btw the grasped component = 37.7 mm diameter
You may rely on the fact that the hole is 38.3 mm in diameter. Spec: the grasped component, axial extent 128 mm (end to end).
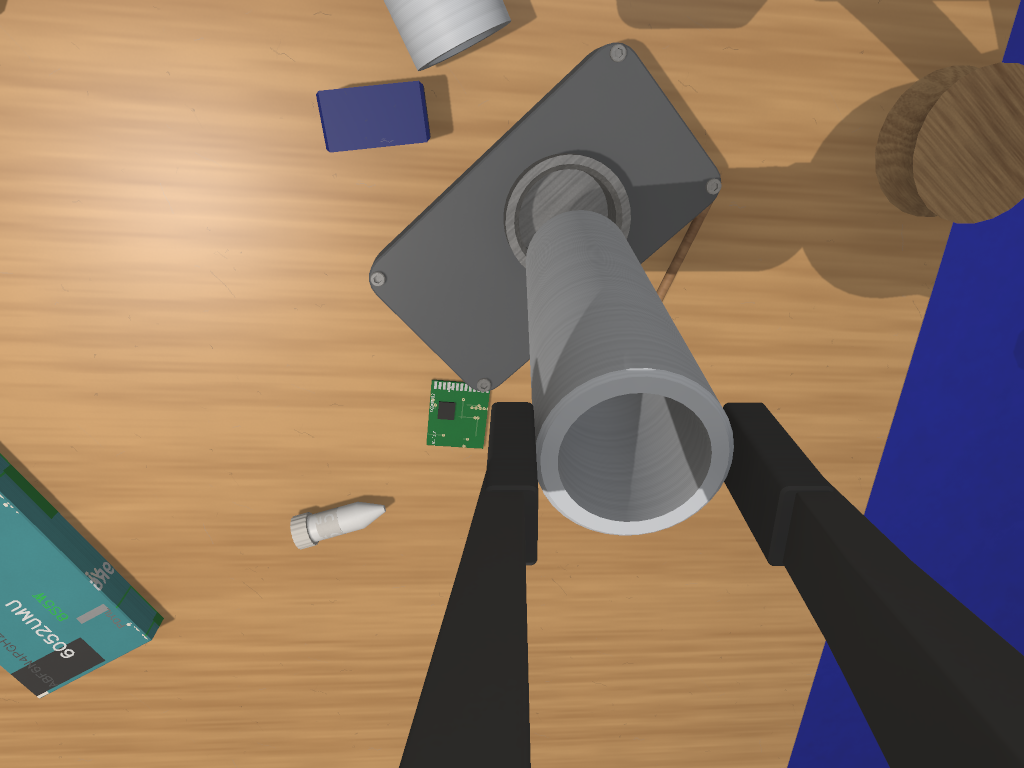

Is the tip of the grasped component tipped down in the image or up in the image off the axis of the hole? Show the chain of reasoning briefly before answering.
Tip at [577, 262]
50 mm back along its center line: [591, 312]
If it were straight, that would be at [610, 297]
The difference has a component of 14.4 px down in the image
At about 3.32 px/mm, that's 14.4 / 3.32 = 4.3 mm
Its rear end leans asin(4.3 / 50) = 5° that way, so its tip points up in the image
Answer: up
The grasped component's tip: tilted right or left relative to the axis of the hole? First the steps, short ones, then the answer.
Tip at [577, 262]
50 mm back along its center line: [591, 312]
If it were straight, that would be at [610, 297]
The difference has a component of 17.0 px left
At about 3.36 px/mm, that's 17.0 / 3.36 = 5.1 mm
Its rear end leans asin(5.1 / 50) = 6° that way, so its tip points right
Answer: right
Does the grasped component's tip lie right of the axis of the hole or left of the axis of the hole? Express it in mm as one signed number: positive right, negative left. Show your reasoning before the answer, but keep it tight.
Tip at [577, 262], hole at [568, 221]
Gap along the axis ≈ 22.4 mm
Pushed straight in, it lands at [567, 251]
Its miss has a component of 0.7 px left
Scale that way ≈ 2.54 px/mm
Offset = 0.7 / 2.54 = 0.3 mm
Answer: -0.3
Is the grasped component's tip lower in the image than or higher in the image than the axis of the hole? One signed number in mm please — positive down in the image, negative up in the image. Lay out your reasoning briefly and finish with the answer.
Tip at [577, 262], hole at [568, 221]
Gap along the axis ≈ 22.4 mm
Pushed straight in, it lands at [567, 251]
Its miss has a component of 29.6 px down in the image
Scale that way ≈ 2.6 px/mm
Offset = 29.6 / 2.6 = 11.4 mm
Answer: 11.4
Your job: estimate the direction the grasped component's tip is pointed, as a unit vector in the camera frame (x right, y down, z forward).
[0.01, -0.45, 0.89]
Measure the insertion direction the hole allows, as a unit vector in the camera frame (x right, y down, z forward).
[-0.10, -0.37, 0.92]
